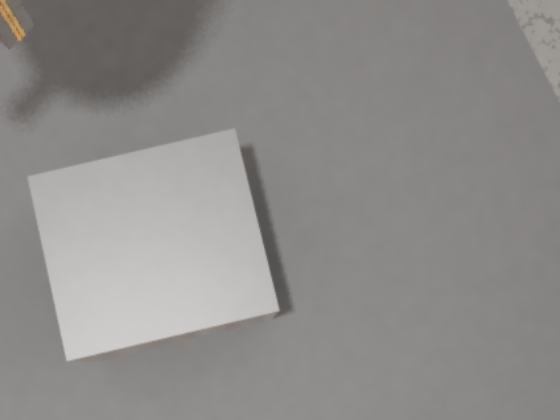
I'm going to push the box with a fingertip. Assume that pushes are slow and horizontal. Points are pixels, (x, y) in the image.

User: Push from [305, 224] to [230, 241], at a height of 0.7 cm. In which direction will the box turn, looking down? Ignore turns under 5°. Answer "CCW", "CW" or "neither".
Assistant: neither
